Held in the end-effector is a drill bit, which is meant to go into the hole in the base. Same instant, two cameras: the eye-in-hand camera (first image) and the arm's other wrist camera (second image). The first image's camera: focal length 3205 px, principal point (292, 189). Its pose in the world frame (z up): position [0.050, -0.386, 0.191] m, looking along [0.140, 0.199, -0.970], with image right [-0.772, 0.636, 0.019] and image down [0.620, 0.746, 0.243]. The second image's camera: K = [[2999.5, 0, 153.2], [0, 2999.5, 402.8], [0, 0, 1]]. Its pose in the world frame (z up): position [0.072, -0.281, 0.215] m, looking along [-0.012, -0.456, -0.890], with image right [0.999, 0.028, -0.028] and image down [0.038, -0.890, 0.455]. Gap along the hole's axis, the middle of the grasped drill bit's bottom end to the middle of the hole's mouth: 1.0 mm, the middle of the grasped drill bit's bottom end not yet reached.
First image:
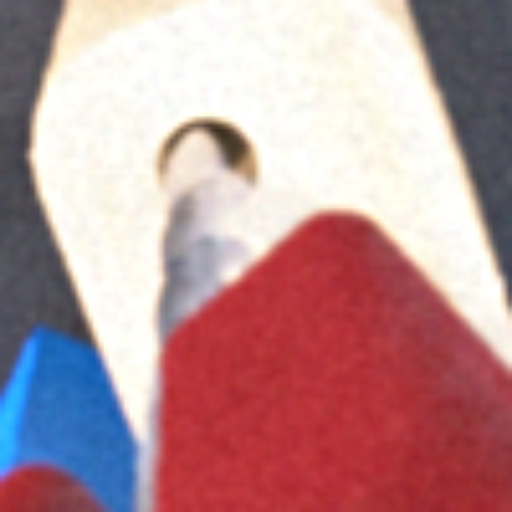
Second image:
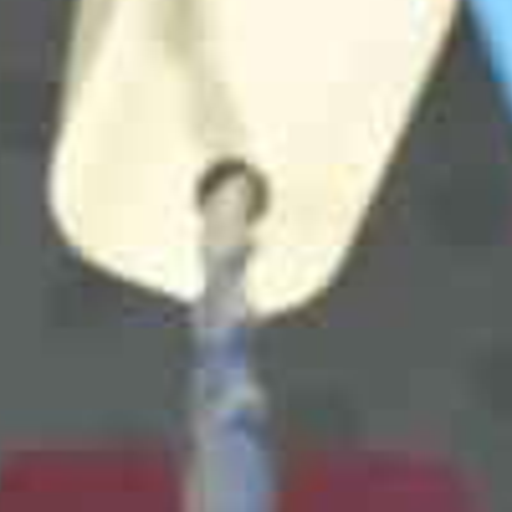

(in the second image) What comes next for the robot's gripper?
It's lined up and straight, so guide it straight in.
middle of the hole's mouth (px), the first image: (207, 166)
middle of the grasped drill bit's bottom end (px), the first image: (207, 171)
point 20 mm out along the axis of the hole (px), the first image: (204, 275)
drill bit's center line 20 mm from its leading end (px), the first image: (204, 281)
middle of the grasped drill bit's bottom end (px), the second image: (231, 201)
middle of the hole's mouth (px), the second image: (232, 195)
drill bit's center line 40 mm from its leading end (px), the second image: (228, 503)
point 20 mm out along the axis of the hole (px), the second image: (230, 329)
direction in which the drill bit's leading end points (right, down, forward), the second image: [0.03, -0.45, 0.89]
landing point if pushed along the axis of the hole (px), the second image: (232, 195)
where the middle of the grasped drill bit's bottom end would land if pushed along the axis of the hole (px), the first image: (208, 166)
